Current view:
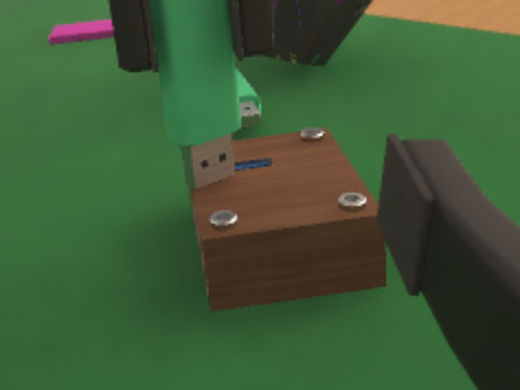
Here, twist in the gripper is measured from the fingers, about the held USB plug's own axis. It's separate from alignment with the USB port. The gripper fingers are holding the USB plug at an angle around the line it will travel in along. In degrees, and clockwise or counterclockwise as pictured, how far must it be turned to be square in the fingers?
28 degrees, clockwise
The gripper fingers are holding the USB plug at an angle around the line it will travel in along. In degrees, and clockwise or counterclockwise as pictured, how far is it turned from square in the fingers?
28 degrees, counterclockwise
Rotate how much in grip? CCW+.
-28°
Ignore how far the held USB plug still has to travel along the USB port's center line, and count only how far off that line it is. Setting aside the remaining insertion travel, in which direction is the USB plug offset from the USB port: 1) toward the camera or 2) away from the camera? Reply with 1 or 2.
1
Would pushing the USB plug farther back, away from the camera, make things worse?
No
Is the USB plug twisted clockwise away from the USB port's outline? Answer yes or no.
No
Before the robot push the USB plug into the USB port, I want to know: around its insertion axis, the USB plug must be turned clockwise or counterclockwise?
Clockwise
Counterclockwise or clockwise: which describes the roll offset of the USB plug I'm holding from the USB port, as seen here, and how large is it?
Counterclockwise, 28°.
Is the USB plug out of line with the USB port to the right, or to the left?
left
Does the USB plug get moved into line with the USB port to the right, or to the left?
right
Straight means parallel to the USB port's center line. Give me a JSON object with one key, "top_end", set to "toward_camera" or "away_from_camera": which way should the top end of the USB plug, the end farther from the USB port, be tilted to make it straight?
{"top_end": "toward_camera"}
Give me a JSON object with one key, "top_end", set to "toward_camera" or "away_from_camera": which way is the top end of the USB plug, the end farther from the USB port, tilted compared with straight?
{"top_end": "away_from_camera"}
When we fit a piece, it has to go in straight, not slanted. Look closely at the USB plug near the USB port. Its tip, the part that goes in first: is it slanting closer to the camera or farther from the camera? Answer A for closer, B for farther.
A
